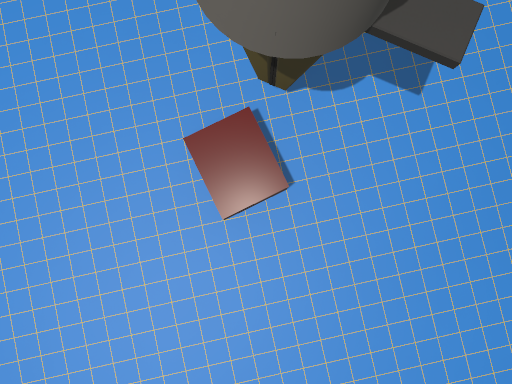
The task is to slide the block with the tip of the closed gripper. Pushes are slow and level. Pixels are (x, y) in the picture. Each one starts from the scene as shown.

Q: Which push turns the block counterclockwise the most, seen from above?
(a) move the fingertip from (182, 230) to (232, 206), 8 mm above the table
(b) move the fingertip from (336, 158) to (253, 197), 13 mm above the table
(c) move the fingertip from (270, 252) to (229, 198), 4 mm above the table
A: (a)

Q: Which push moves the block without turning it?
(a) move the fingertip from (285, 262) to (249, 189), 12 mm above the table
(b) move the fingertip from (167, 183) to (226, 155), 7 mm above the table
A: (a)

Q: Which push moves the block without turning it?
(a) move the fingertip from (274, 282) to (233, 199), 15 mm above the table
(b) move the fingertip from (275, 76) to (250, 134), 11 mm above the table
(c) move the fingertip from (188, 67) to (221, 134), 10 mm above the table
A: (c)

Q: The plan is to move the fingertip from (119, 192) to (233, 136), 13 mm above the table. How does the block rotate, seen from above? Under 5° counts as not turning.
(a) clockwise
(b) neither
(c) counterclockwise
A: a

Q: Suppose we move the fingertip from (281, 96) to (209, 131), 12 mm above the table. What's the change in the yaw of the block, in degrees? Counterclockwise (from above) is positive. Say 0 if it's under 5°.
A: 43

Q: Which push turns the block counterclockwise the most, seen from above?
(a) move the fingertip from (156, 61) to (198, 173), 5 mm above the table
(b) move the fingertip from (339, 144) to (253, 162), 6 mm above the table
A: (a)

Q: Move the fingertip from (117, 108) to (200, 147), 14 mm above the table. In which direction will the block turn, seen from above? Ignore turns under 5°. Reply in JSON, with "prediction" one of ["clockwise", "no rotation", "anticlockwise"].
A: {"prediction": "no rotation"}
